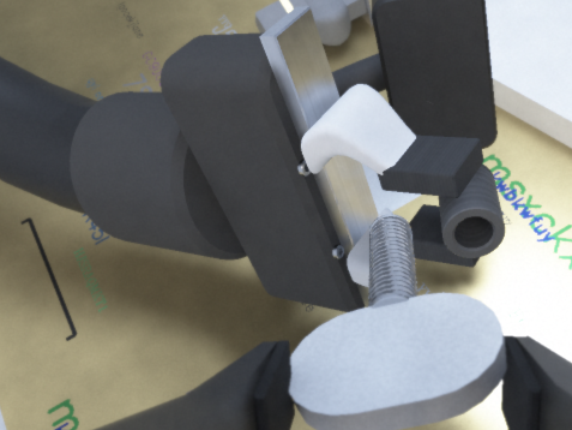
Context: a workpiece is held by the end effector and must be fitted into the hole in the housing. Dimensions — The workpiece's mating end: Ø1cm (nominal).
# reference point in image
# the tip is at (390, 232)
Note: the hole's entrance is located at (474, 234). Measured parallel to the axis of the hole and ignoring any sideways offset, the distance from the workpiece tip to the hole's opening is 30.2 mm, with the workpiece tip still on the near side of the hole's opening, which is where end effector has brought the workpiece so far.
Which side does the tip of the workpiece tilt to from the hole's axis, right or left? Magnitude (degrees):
1 degree left

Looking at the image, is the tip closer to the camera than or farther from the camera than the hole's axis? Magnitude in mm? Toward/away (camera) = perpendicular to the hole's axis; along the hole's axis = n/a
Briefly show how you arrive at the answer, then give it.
Tip at (390, 232), hole at (474, 234)
Gap along the axis ≈ 30.2 mm
Pushed straight in, it lands at (389, 162)
Its miss has a component of 81.0 px closer to the camera
Scale that way ≈ 3.09 px/mm
Offset = 81.0 / 3.09 = 26.2 mm
Answer: 26.2 mm closer

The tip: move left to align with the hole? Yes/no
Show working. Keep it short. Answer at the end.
Tip at (390, 232), hole at (474, 234)
Gap along the axis ≈ 30.2 mm
Pushed straight in, it lands at (389, 162)
Its miss has a component of 76.9 px left
Scale that way ≈ 3.66 px/mm
Offset = 76.9 / 3.66 = 21.0 mm
Answer: No

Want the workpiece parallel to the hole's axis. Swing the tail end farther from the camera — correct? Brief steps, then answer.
Tip at (390, 232)
50 mm back along its center line: (396, 384)
If it were straight, that would be at (393, 403)
The difference has a component of 17.6 px closer to the camera
At about 3.72 px/mm, that's 17.6 / 3.72 = 4.7 mm
Its tail end leans asin(4.7 / 50) = 5° that way, so its tip points farther from the camera
Answer: Yes

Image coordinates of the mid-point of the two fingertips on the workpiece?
(397, 375)

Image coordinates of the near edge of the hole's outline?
(473, 218)

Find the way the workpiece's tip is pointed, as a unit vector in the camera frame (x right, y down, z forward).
[-0.03, -0.64, 0.77]
